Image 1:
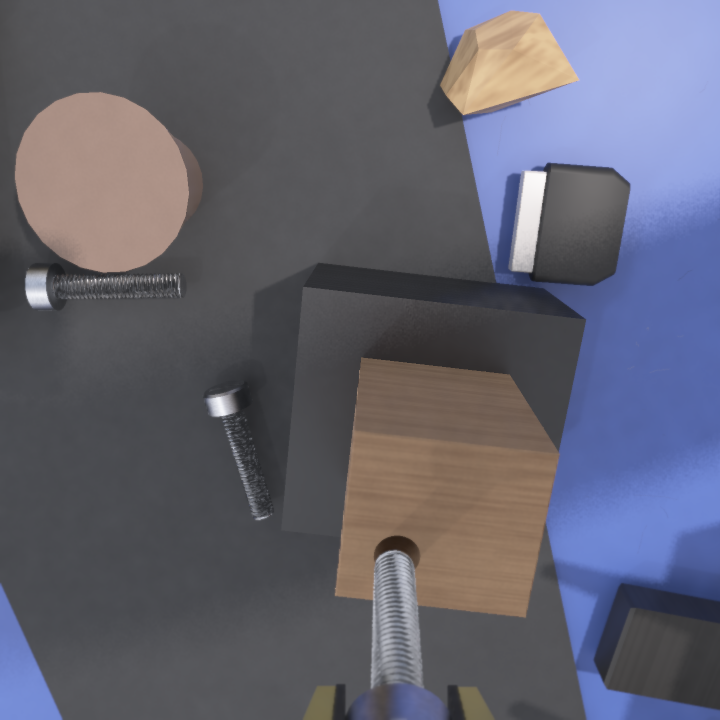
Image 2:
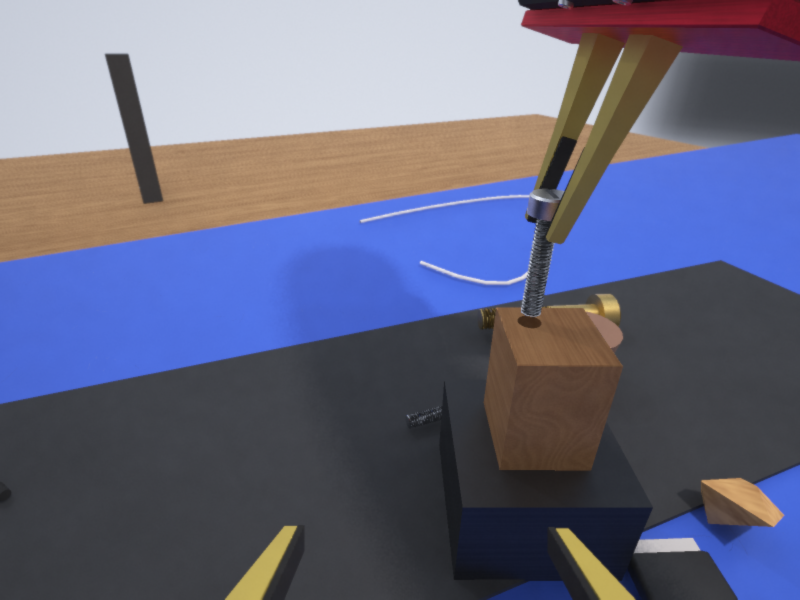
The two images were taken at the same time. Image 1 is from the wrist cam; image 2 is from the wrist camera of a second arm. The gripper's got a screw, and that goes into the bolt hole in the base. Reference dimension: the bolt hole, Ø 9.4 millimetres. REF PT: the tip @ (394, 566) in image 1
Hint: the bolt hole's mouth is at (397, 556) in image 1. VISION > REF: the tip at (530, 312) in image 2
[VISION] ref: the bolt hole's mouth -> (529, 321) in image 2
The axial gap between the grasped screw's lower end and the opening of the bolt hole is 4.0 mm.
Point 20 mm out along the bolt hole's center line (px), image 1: (399, 619)
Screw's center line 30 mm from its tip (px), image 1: (397, 674)
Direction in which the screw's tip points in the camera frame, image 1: [0.03, -0.26, 0.96]
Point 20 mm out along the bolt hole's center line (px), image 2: (537, 277)
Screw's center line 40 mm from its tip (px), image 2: (548, 215)
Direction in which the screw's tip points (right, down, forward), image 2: [-0.02, 0.87, 0.49]
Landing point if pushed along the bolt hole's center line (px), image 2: (529, 321)
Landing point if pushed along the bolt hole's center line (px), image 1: (393, 555)
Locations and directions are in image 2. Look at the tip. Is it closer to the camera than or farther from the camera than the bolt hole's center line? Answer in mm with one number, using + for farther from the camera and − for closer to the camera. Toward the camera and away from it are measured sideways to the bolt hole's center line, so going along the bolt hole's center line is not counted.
+0.6
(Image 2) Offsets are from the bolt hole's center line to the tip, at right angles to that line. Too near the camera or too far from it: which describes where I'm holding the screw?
Too far from it.
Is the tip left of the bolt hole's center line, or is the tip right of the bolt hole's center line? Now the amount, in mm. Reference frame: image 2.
Left, 0.2 mm
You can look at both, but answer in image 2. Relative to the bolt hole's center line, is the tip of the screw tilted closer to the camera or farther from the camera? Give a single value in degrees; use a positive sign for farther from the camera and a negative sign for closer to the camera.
-0.7
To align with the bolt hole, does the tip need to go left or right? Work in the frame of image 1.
Right
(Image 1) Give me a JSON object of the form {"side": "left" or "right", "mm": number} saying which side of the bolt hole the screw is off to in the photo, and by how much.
{"side": "left", "mm": 0.6}
